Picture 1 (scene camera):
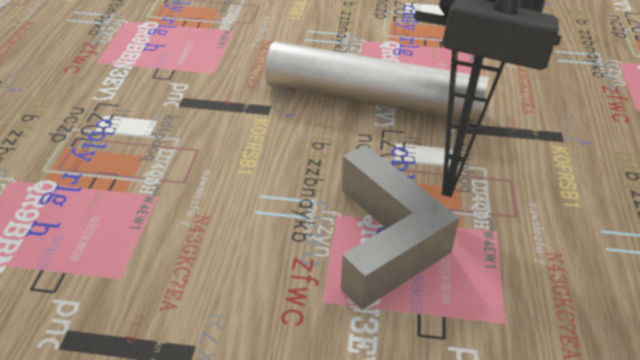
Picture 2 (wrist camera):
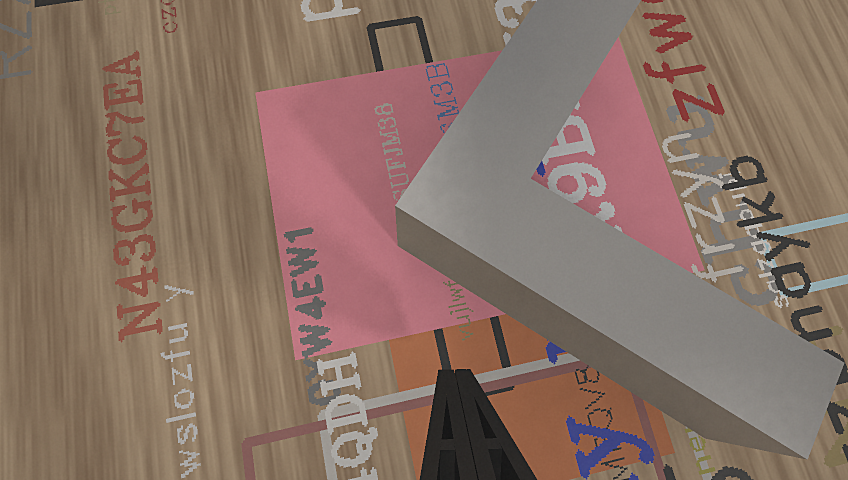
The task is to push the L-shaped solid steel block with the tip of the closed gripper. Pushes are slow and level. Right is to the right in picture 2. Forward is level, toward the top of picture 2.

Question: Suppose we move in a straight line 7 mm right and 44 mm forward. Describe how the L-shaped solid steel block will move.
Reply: It slides, and turns clockwise by about 20° (seen from above).

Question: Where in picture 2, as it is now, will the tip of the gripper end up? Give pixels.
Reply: [479, 197]

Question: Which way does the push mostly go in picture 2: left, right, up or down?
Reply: up
